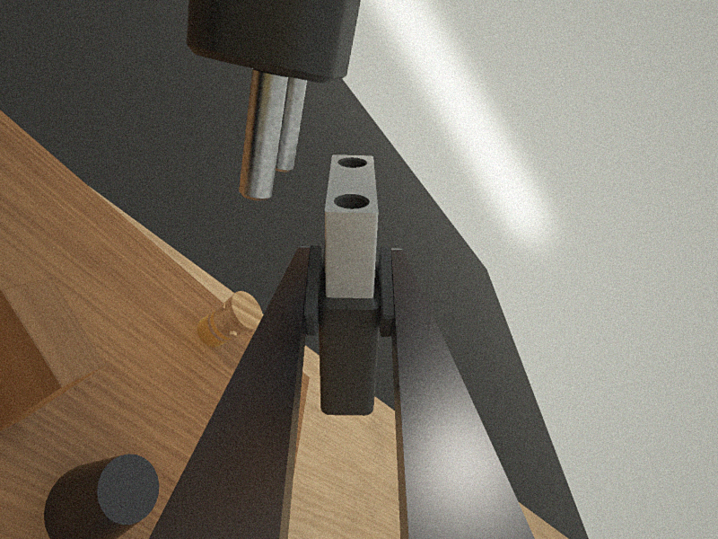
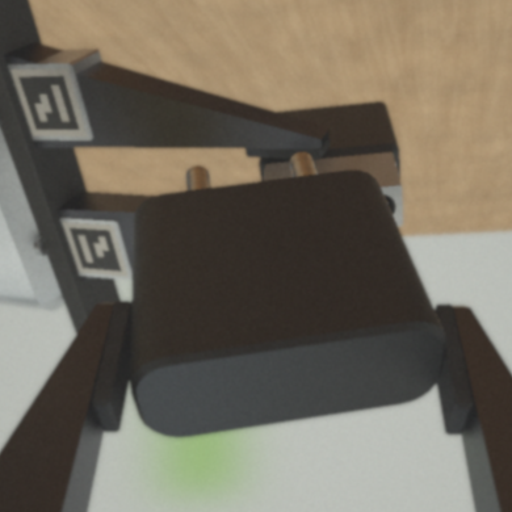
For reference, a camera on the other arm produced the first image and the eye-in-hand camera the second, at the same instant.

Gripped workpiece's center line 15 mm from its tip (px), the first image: [283, 78]
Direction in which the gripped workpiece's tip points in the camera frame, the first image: [-0.21, 0.90, 0.39]
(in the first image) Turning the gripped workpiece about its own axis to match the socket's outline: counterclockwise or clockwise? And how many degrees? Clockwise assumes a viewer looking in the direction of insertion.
3 degrees counterclockwise
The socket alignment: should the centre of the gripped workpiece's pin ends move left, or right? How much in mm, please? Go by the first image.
14.1 mm right
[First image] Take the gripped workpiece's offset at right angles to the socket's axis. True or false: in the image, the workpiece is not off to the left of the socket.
False
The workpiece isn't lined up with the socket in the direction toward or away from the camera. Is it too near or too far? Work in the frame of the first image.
Too near
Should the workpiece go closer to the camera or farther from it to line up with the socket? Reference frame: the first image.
Farther
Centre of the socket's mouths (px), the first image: [352, 180]
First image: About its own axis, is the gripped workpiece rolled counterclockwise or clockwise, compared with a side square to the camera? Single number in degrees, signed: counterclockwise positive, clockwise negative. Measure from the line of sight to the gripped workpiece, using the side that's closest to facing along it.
-10
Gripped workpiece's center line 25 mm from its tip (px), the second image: [266, 253]
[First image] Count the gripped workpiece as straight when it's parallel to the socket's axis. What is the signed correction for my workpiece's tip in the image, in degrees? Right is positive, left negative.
11°
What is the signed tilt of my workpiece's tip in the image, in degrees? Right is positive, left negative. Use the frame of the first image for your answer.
-11°
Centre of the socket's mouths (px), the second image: [332, 212]
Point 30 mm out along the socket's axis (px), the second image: [336, 294]
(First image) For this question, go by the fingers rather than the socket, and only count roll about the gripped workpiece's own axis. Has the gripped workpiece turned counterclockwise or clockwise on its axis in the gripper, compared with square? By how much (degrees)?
4 degrees counterclockwise
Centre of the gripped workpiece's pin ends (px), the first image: [269, 181]
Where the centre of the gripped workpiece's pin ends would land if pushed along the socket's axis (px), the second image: [251, 157]
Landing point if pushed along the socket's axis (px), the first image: [271, 211]
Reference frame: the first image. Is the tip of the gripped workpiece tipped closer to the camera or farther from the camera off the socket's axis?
Closer
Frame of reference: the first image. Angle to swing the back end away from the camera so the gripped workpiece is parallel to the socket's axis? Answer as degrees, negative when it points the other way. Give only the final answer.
-8
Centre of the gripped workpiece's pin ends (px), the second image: [249, 167]
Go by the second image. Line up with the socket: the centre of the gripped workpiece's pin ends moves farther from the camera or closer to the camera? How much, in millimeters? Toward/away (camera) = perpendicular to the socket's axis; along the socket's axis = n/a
10.5 mm farther
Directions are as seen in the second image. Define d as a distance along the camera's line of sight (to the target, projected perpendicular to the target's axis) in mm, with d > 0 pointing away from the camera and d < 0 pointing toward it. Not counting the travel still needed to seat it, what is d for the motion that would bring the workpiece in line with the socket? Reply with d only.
10.5
